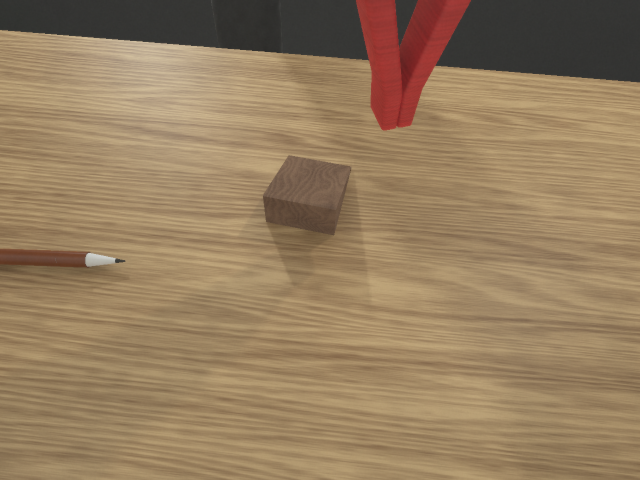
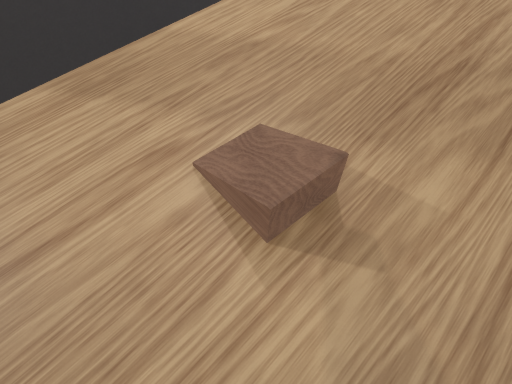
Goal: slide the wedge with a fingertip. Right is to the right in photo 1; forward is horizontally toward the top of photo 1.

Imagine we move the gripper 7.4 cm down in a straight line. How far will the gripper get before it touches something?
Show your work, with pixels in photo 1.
Path of the gripper's tip: (390, 114) to (376, 193)
Height above the table: 9.4 cm to 1.9 cm
Nothing is in the way.
Answer: All the way
